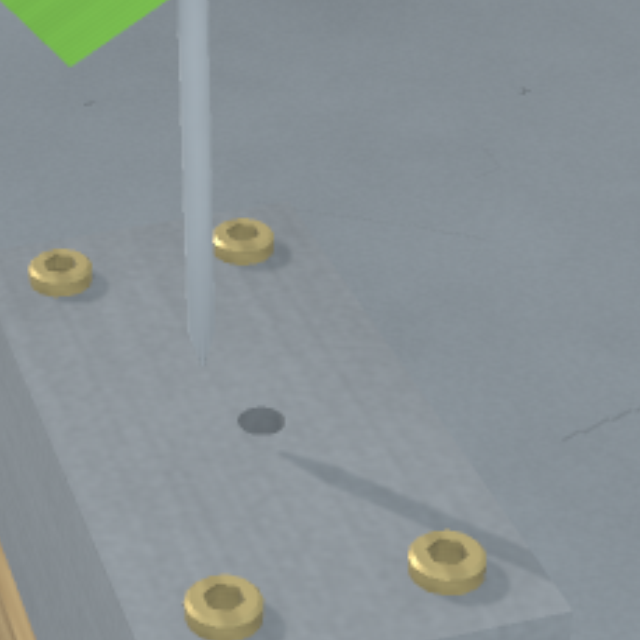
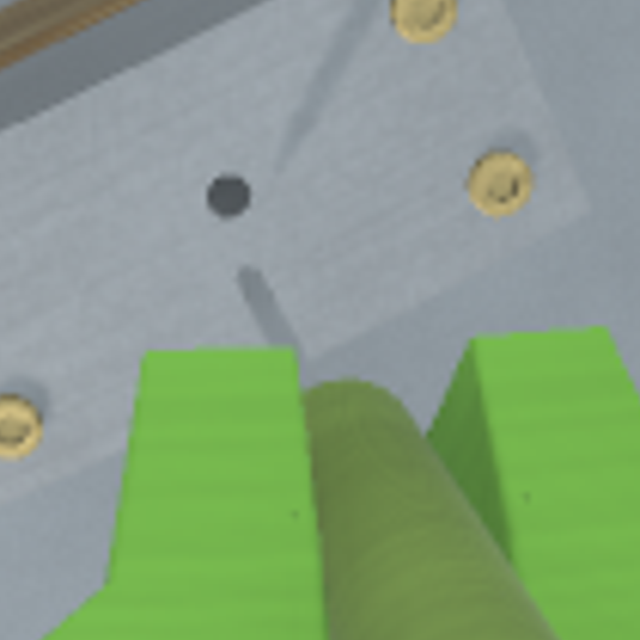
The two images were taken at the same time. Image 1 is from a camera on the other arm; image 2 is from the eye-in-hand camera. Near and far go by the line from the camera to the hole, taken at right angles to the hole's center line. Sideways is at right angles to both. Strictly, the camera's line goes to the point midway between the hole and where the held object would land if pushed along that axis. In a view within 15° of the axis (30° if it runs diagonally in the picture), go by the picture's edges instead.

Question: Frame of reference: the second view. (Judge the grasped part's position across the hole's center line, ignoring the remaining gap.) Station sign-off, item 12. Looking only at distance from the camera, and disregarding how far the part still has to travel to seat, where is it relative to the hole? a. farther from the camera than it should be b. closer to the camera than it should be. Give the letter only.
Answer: a
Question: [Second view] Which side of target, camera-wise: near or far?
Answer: Far.
